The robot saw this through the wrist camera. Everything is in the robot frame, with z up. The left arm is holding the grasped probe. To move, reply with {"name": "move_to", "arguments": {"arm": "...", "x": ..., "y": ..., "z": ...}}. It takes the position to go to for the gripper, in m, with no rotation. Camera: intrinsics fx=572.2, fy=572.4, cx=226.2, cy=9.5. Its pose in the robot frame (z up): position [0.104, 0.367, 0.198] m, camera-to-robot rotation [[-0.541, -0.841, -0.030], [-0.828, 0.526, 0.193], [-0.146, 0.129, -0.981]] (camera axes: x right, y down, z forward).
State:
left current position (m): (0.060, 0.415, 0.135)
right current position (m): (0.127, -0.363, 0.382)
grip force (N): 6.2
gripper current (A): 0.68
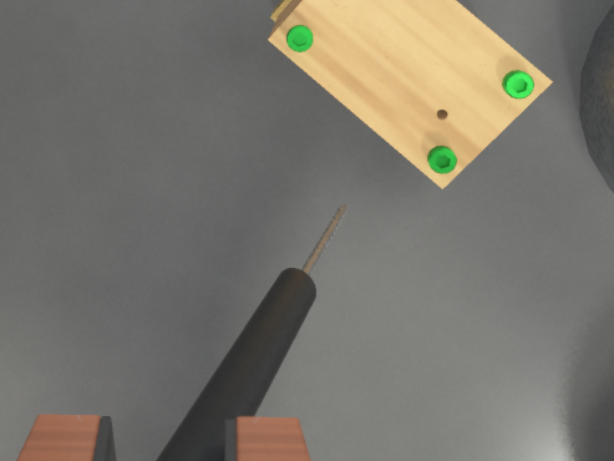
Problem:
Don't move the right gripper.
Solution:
{"name": "move_to", "arguments": {"arm": "right", "x": 0.127, "y": -0.363, "z": 0.382}}
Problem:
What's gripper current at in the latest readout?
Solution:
0.68 A
